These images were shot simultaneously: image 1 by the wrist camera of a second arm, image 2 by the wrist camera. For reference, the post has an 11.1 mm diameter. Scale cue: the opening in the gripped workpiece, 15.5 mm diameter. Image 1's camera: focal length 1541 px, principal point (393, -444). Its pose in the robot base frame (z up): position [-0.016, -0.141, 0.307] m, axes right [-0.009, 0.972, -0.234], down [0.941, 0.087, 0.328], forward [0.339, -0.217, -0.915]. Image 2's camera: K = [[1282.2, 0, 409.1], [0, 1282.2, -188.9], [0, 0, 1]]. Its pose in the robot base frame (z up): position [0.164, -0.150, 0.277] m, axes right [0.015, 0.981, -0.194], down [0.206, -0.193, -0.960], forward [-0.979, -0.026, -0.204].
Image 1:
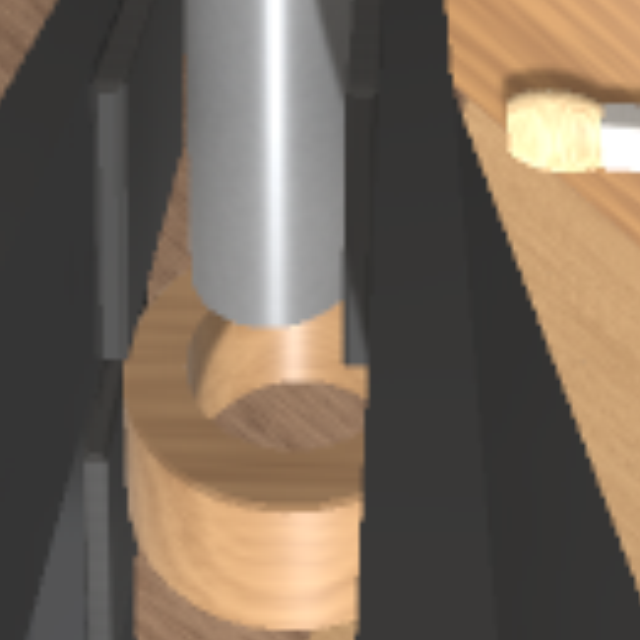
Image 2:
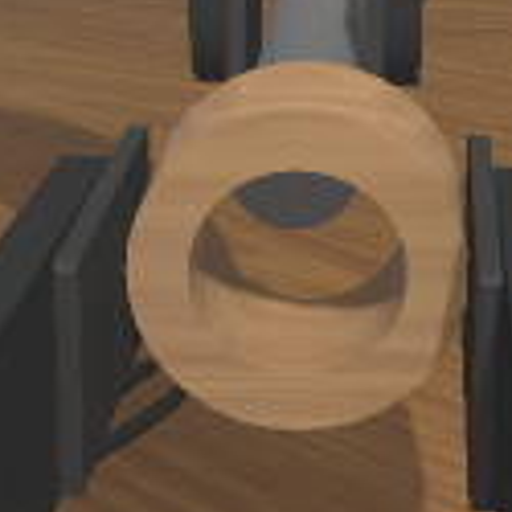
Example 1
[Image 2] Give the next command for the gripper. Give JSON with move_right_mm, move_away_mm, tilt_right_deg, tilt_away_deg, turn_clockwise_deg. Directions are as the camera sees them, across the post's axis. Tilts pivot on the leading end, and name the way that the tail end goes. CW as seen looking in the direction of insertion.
{"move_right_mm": -1.6, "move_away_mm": 0.5, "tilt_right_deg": 0, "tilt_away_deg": 0, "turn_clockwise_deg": 0}
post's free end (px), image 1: (273, 265)
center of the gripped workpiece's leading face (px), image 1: (298, 355)
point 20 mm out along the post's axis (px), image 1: (274, 492)
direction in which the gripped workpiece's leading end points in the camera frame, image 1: [0.02, -0.95, -0.30]
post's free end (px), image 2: (294, 168)
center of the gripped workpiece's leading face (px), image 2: (308, 207)
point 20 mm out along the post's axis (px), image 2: (269, 296)
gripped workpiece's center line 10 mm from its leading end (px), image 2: (297, 273)
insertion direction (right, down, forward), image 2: [-0.01, -0.16, 0.99]
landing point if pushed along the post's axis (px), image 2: (314, 165)
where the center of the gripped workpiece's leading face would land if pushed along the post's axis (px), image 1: (298, 268)
